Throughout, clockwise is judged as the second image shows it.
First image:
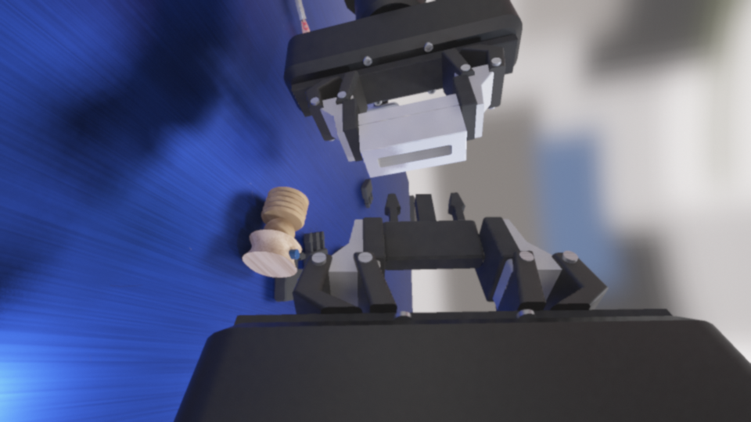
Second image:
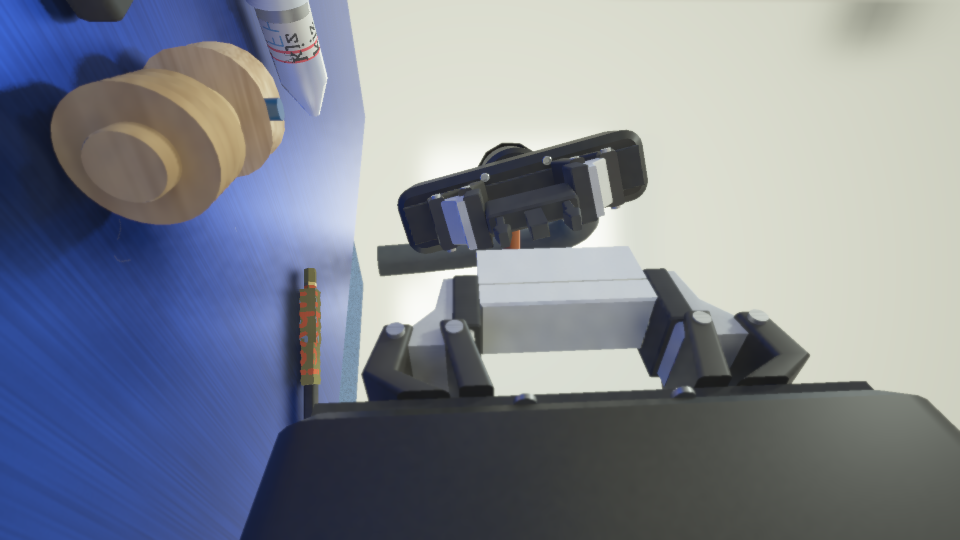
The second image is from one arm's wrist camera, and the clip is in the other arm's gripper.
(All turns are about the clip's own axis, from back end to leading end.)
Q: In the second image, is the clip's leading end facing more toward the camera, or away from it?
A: toward

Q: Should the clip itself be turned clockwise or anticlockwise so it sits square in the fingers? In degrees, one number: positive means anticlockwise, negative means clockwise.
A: +2

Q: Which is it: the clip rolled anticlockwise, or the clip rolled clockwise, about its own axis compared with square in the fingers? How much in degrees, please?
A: 2 deg clockwise
